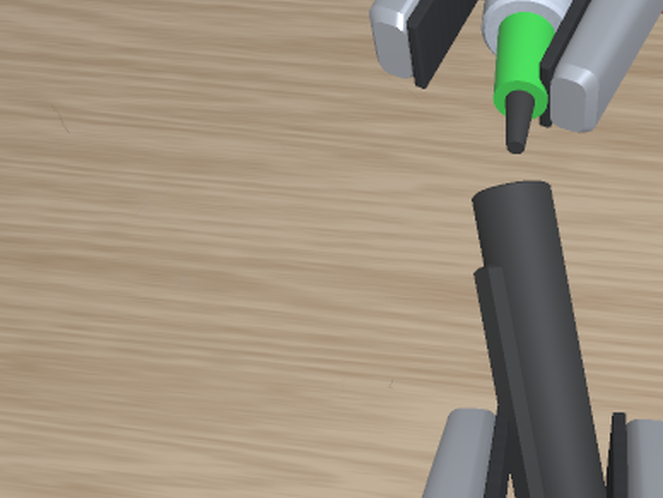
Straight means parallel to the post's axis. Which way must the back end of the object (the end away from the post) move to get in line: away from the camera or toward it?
Toward it
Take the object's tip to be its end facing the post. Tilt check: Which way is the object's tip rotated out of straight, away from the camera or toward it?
The tip is rotated 26° toward the camera.
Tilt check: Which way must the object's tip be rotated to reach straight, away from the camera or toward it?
The tip must be rotated 26° away from the camera.
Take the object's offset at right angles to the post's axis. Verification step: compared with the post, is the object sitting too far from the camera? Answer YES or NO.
YES
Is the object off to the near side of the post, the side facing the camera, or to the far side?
far
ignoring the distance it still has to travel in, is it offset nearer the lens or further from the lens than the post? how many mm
further from the lens, 1 mm
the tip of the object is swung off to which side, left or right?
left
